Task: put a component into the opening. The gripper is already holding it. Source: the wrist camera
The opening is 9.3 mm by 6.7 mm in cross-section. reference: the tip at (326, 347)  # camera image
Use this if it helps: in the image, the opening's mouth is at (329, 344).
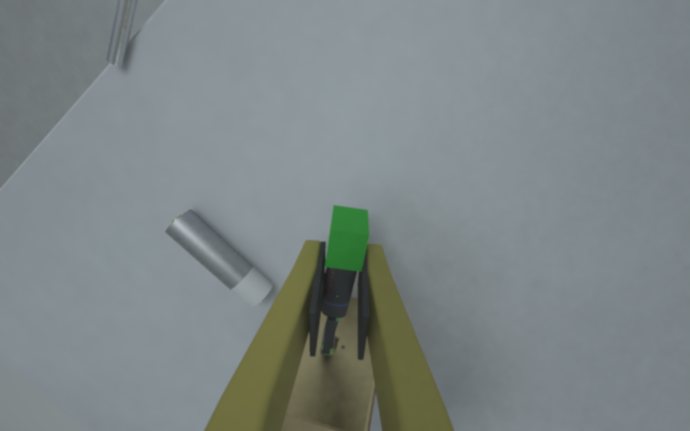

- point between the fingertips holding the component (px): (342, 263)
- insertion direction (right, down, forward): [-0.02, 0.86, 0.50]
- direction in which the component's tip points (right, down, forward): [-0.13, 0.84, 0.52]
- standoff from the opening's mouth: 0.2 cm
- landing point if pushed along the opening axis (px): (326, 350)
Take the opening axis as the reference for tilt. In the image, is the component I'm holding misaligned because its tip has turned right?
No
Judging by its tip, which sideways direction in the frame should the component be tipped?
Right
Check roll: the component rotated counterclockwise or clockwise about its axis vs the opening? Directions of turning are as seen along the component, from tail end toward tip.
counterclockwise
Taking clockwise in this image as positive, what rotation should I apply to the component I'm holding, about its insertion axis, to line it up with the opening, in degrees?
+12°
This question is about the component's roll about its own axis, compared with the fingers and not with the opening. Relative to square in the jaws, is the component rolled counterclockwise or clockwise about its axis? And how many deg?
0°
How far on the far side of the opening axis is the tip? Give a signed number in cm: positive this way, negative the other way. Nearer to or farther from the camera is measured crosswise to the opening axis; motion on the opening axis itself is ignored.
-0.3
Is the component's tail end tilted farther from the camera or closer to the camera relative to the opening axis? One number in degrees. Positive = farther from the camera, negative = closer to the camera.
-2
